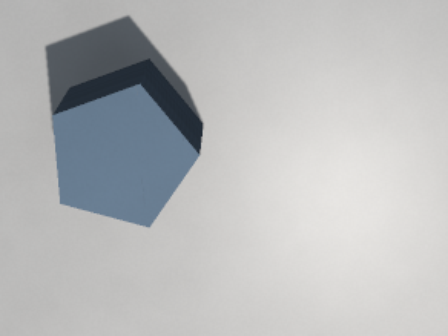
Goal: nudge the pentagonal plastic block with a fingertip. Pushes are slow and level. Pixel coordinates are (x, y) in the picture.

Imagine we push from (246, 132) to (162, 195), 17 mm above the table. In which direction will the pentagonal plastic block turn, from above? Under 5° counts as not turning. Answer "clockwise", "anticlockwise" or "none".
clockwise
